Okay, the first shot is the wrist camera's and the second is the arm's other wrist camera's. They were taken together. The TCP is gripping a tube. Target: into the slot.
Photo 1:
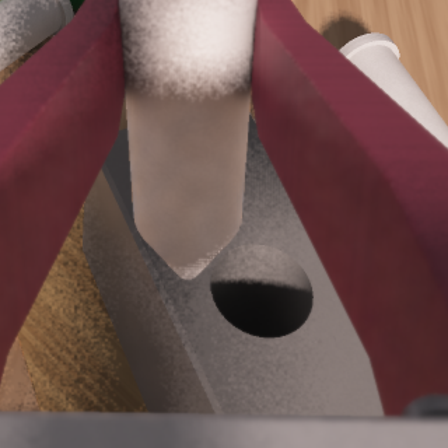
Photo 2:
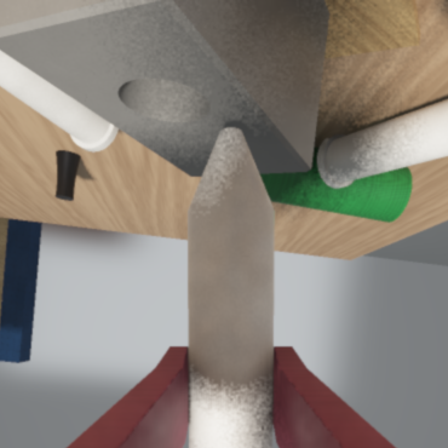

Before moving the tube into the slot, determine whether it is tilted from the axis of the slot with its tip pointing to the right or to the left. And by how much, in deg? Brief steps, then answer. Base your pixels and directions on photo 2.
Tip at x=231, y=131
50 mm back along its center line: x=230, y=302
If it were straight, that would be at x=212, y=300
The difference has a component of 18.3 px to the right
At about 3.3 px/mm, that's 18.3 / 3.3 = 5.5 mm
Its rear end leans asin(5.5 / 50) = 6° that way, so its tip points to the left
Answer: left, 6 degrees

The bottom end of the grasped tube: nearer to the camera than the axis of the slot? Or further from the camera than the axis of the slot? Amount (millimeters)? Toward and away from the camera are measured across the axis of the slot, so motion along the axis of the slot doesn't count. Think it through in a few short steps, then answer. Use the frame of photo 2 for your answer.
Photo 2: tip at x=231, y=131, slot at x=164, y=102
Photo 1: tip at x=187, y=268, slot at x=261, y=288
Let g be the gap along the axis, d the offset away from photo 2's camera, and s the offset to the right in photo 2
s ≈ 20.3 mm
In photo 2 it looks 4.6 mm out along the axis: 0.92 g + 0.39 d - 0.03 s = 4.6
In photo 1 it looks -1.8 mm out along the axis: 0.56 g + 0.81 d - 0.19 s = -1.8
Solving: g = 6.5 mm, d = -1.9 mm
Answer: nearer, 1.9 mm

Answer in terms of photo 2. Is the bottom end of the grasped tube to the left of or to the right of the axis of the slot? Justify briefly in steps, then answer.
Tip at x=231, y=131, slot at x=164, y=102
Gap along the axis ≈ 6.4 mm
Pushed straight in, it lands at x=233, y=109
Its miss has a component of 69.0 px to the right
Scale that way ≈ 3.41 px/mm
Offset = 69.0 / 3.41 = 20.2 mm
Answer: right

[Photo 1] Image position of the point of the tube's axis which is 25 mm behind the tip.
x=187, y=206

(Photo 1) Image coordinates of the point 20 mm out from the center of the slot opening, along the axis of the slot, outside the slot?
x=275, y=244

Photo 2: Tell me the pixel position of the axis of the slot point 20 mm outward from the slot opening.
x=158, y=171

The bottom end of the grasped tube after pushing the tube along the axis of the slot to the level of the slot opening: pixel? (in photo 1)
x=185, y=282

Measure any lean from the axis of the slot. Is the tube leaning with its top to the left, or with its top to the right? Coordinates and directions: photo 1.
Top to the left

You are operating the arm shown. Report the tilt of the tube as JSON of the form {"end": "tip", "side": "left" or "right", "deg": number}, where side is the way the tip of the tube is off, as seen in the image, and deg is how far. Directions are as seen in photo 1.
{"end": "tip", "side": "right", "deg": 6}
